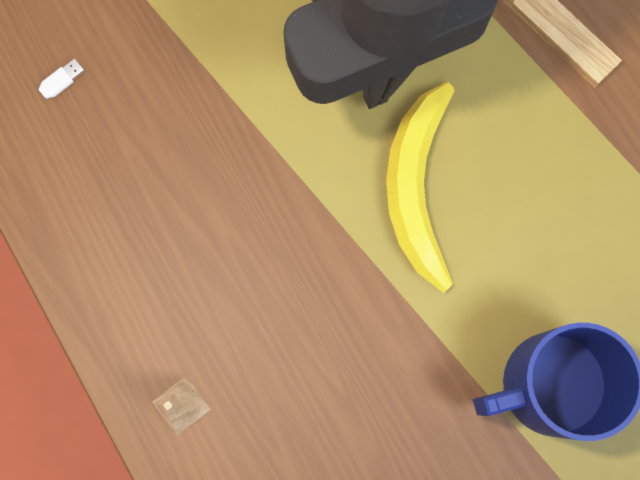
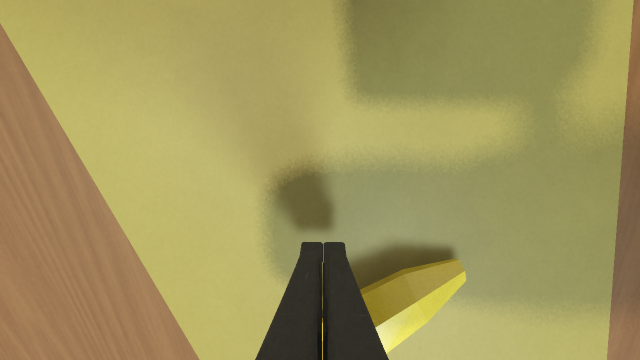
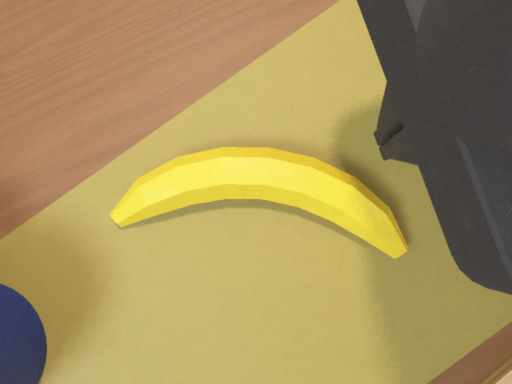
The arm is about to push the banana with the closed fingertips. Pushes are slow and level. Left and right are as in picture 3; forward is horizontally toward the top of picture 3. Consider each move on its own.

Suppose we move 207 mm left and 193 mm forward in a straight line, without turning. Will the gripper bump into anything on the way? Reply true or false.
false

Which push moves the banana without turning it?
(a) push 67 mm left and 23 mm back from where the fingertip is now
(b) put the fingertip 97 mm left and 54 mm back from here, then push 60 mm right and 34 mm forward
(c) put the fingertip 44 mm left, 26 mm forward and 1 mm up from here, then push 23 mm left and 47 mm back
(c)

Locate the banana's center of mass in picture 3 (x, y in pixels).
[263, 188]

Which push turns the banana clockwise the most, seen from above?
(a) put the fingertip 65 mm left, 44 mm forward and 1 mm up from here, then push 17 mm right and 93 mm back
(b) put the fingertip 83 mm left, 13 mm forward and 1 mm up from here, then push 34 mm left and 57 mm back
(a)

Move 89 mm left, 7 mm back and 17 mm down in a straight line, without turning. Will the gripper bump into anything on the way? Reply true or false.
true

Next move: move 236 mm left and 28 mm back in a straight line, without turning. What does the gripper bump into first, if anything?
The banana
